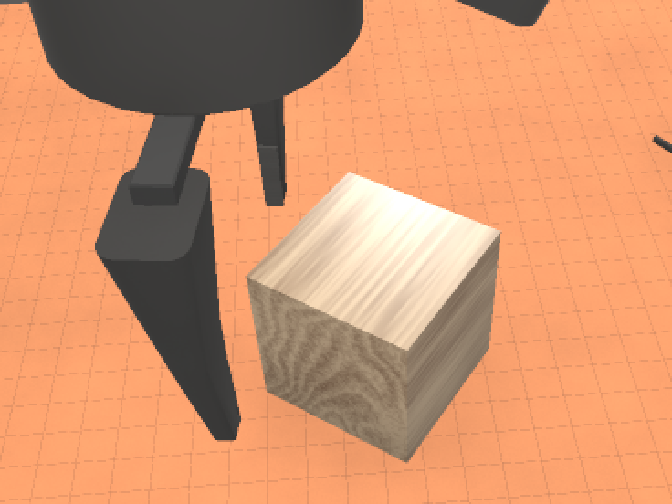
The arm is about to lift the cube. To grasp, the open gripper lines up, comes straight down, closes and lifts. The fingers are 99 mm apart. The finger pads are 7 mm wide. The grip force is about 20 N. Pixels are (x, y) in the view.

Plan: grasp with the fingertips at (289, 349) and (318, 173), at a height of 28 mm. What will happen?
A finger hits the cube on the way in.
